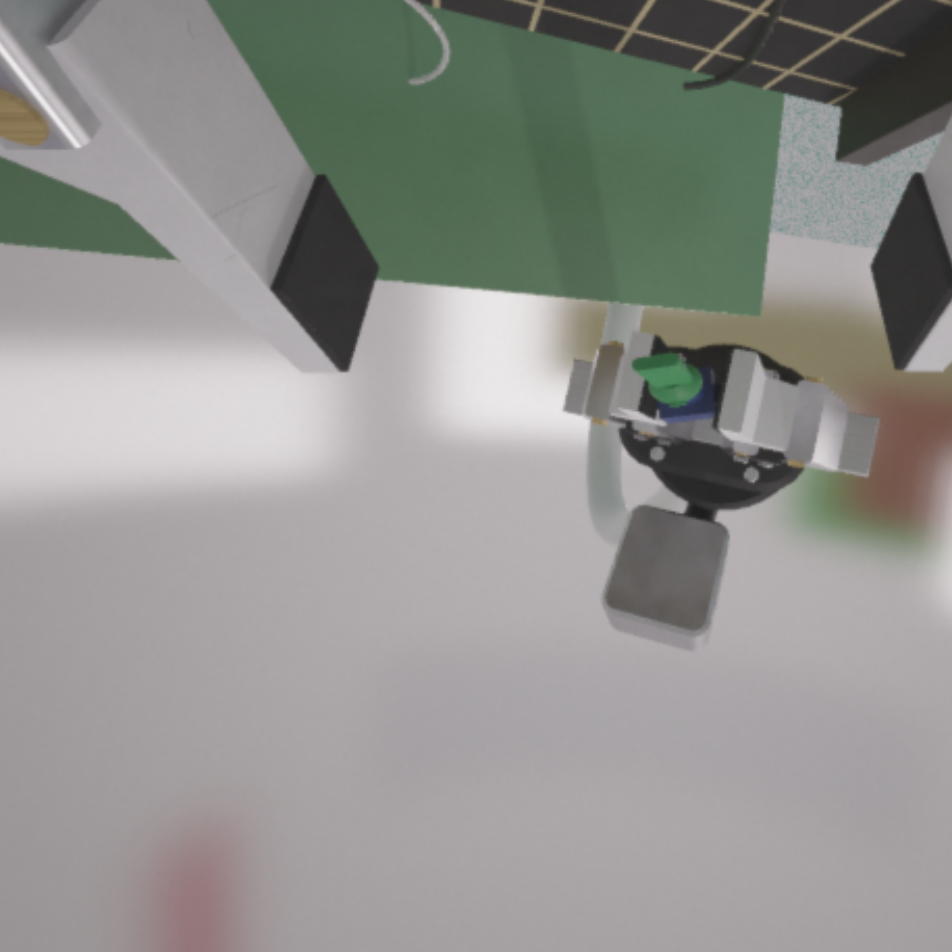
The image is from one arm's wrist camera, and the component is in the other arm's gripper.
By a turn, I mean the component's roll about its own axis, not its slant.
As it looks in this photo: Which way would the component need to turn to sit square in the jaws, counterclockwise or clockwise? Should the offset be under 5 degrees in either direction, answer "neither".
Clockwise
